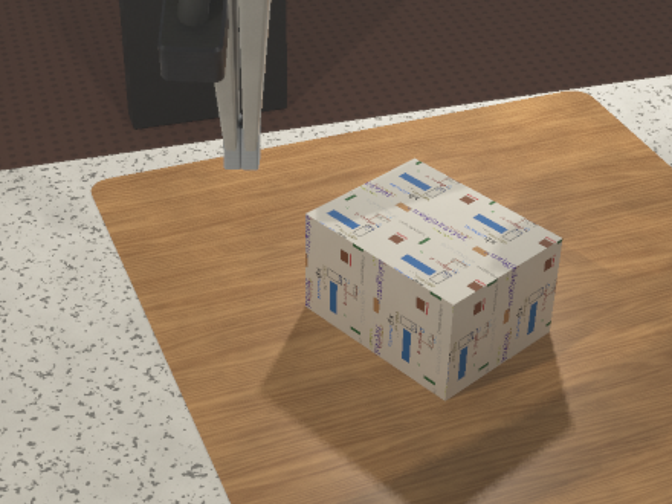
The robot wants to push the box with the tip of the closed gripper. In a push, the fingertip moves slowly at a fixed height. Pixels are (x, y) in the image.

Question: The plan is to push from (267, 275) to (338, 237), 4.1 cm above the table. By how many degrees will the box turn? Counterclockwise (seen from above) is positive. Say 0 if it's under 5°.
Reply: -22
